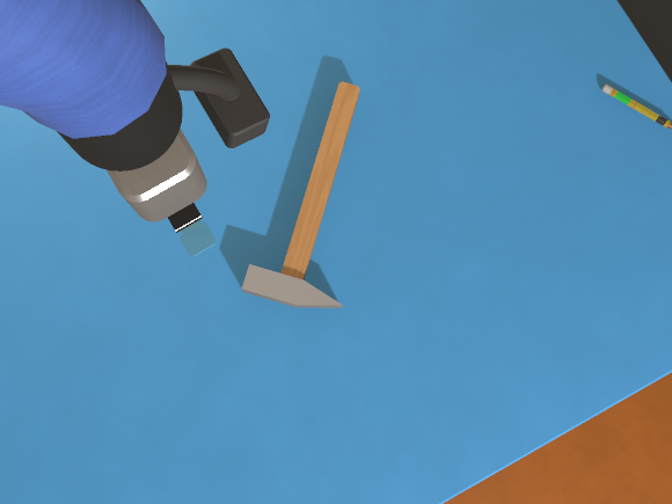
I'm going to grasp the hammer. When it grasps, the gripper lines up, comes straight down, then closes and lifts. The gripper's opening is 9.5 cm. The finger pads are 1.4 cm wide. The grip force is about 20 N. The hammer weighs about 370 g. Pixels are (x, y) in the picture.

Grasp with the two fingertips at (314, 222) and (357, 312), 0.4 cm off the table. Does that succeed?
No.
